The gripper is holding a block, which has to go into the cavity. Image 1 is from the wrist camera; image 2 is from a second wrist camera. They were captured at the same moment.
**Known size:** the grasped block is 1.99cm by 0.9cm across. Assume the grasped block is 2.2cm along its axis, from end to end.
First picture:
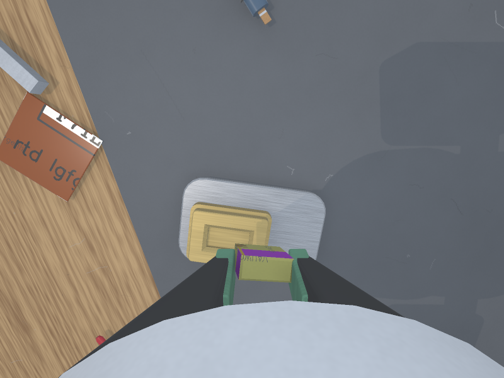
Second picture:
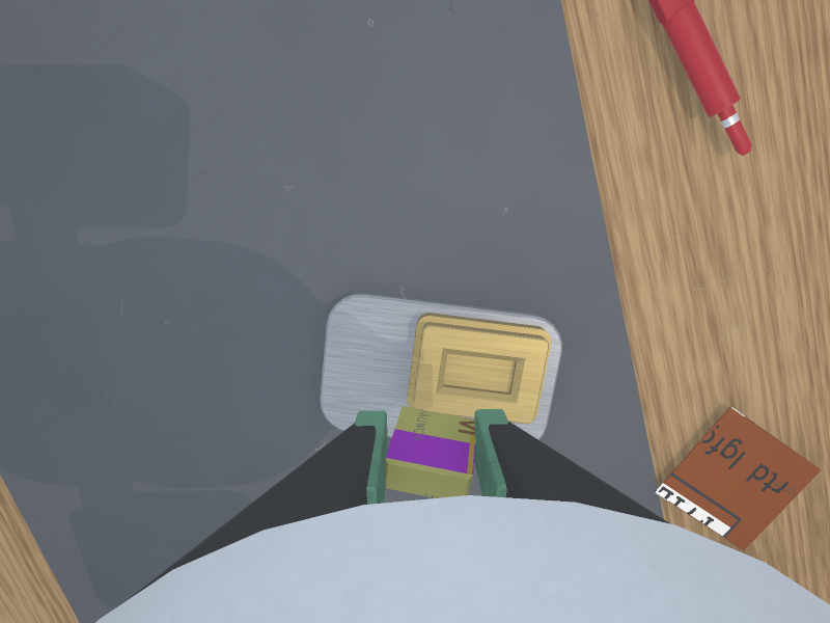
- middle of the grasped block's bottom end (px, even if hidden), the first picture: (256, 254)
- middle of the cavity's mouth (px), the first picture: (227, 241)
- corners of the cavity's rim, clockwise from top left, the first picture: (207, 228), (250, 233), (247, 253), (205, 248)
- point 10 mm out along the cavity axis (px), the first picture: (226, 249)
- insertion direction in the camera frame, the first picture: [0.00, -0.22, 0.98]
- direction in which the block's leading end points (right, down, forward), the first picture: [-0.17, -0.03, 0.99]
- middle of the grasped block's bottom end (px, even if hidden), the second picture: (437, 424)
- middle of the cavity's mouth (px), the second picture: (480, 376)
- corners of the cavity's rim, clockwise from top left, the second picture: (448, 355), (518, 363), (511, 397), (443, 388)
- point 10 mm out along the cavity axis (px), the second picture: (484, 388)
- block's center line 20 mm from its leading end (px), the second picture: (427, 478)
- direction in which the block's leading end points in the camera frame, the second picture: [0.17, -0.40, 0.90]
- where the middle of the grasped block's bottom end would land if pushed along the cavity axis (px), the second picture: (434, 389)
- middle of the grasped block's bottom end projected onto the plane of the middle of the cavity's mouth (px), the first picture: (255, 233)

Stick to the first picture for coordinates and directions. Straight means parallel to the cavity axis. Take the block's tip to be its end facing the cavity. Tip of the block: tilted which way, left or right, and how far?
9° to the left

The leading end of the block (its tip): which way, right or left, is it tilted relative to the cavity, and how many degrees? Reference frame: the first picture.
Left, 9°

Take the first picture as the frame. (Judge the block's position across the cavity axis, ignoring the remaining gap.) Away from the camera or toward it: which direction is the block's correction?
Away from the camera.

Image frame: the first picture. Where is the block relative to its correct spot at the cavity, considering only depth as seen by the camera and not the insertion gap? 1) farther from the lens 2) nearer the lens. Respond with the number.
2

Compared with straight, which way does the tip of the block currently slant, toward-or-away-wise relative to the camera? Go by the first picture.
Away from the camera

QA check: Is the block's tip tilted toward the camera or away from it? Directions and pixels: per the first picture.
The tip is tilted 12° away from the camera.

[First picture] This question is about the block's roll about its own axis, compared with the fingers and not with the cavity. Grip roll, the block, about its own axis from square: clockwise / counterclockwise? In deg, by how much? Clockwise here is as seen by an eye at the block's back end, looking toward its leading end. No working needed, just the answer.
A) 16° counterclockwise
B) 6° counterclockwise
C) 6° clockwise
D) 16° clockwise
C
